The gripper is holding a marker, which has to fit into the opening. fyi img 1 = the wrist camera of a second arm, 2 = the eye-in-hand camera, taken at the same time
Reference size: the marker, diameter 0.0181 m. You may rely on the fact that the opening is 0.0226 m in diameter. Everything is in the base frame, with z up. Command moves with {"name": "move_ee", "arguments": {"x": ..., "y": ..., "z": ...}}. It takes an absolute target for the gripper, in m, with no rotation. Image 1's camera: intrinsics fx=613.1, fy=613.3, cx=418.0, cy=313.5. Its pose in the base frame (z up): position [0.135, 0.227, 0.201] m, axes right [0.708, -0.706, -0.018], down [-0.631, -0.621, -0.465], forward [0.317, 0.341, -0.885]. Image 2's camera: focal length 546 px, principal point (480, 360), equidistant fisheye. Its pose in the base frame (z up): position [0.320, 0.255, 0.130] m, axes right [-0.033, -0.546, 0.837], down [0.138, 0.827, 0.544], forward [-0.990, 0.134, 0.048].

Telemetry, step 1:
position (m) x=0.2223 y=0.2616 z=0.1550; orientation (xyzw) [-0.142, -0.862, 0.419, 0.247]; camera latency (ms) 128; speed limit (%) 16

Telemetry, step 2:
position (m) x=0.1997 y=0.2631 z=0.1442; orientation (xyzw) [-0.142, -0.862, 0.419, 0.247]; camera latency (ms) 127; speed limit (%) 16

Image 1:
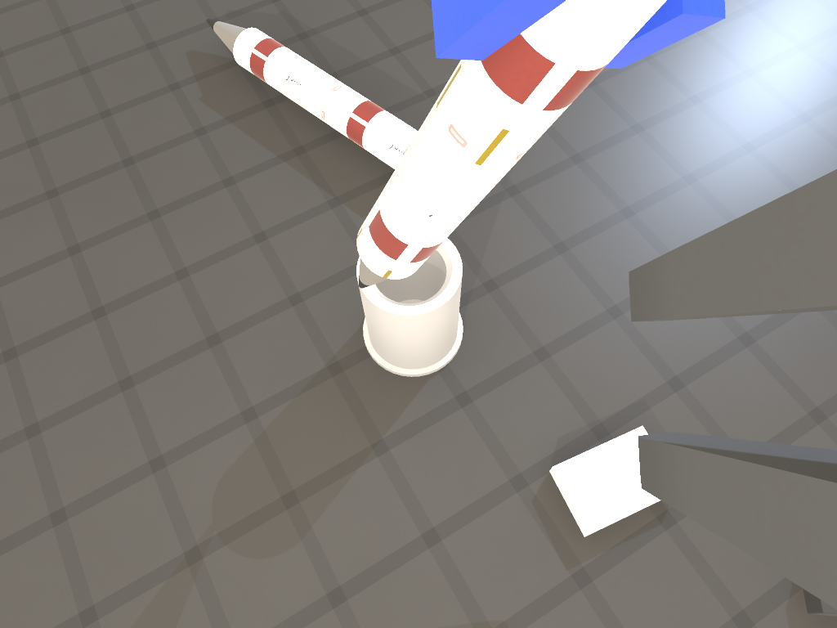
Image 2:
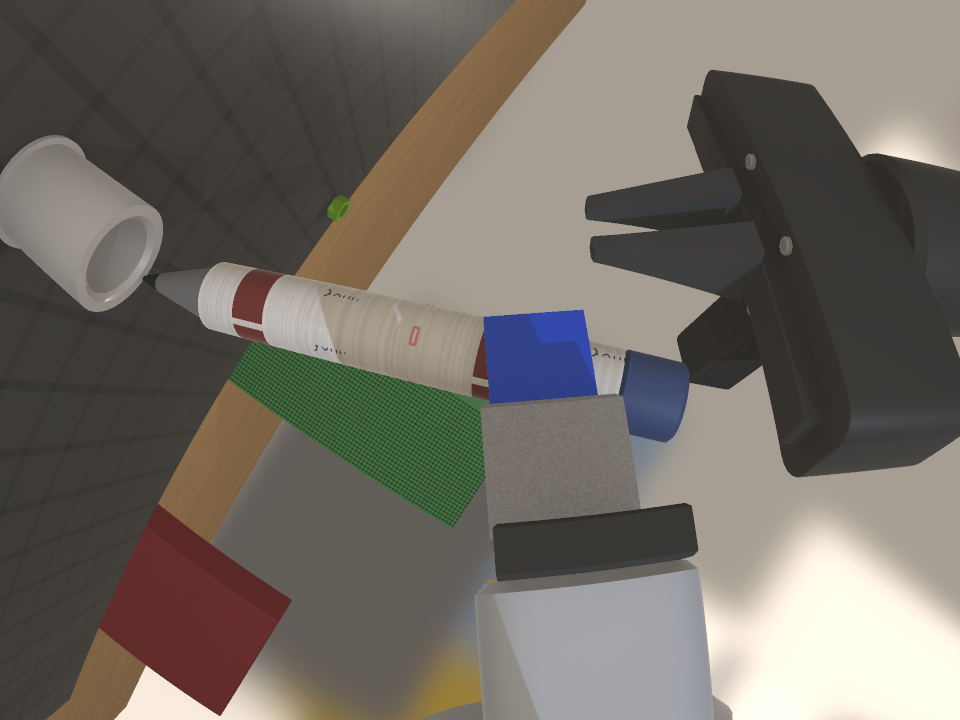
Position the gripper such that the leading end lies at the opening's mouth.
{"name": "move_ee", "arguments": {"x": 0.2141, "y": 0.2574, "z": 0.1437}}

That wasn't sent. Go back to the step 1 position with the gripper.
{"name": "move_ee", "arguments": {"x": 0.2223, "y": 0.2616, "z": 0.1550}}

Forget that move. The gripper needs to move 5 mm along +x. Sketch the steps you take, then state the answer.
Now at x=0.1997 y=0.2631 z=0.1442
Move by x=0.0050 y=0.0000 z=0.0000
x: 0.1997 + 0.0050 = 0.2047
y: 0.2631 + 0.0000 = 0.2631
z: 0.1442 + 0.0000 = 0.1442
Final answer: {"name": "move_ee", "arguments": {"x": 0.2047, "y": 0.2631, "z": 0.1442}}
